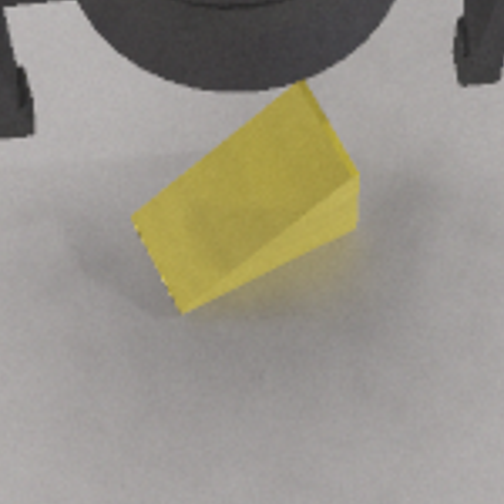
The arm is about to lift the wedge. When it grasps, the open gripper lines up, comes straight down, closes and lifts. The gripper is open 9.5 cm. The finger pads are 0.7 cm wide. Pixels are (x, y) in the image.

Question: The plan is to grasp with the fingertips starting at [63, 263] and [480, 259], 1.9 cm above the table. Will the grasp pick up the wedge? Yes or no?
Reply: No
